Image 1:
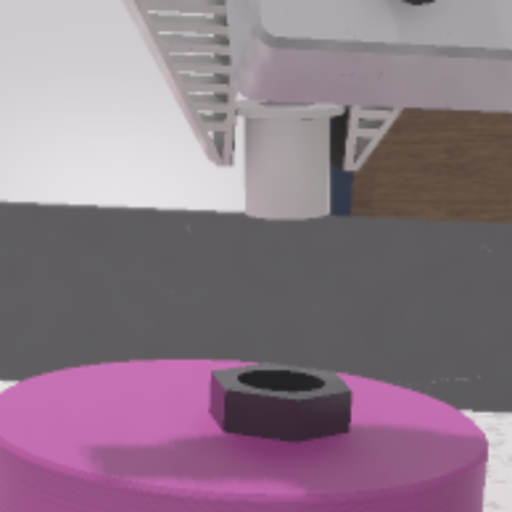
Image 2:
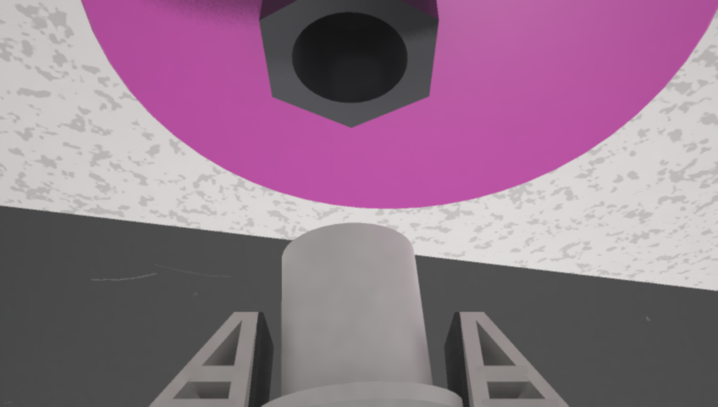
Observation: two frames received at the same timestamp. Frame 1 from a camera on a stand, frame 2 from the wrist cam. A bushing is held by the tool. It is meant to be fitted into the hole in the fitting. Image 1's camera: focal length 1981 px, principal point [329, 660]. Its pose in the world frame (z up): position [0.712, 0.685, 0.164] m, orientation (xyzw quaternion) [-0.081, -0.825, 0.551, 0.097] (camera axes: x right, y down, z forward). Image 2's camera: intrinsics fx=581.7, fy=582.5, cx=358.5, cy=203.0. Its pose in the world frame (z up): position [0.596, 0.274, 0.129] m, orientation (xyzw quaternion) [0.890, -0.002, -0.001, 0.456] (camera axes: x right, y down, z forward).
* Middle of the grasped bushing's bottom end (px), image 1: [287, 212]
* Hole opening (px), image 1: [281, 380]
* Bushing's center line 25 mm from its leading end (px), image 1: [286, 110]
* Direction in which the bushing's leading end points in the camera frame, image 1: [0.00, 0.93, 0.37]
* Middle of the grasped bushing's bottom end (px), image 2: [348, 258]
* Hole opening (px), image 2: [349, 61]
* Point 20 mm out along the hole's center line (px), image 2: [348, 136]
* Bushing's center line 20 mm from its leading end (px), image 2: [356, 381]
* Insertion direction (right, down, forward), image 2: [0.00, -0.81, 0.58]
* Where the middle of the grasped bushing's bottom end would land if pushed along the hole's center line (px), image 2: [350, 78]
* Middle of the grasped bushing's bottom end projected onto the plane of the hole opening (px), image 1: [277, 376]
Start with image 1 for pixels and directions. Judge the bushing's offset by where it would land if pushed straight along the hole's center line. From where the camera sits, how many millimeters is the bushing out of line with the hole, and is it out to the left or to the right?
1 mm, to the left
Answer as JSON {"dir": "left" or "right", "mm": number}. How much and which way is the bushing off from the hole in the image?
{"dir": "left", "mm": 1}
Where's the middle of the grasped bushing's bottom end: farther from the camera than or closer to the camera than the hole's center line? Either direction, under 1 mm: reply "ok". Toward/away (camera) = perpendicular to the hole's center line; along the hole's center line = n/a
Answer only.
Farther
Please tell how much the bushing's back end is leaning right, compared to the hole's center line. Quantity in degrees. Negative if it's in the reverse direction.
-4
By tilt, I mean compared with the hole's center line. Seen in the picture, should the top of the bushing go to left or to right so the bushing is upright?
right
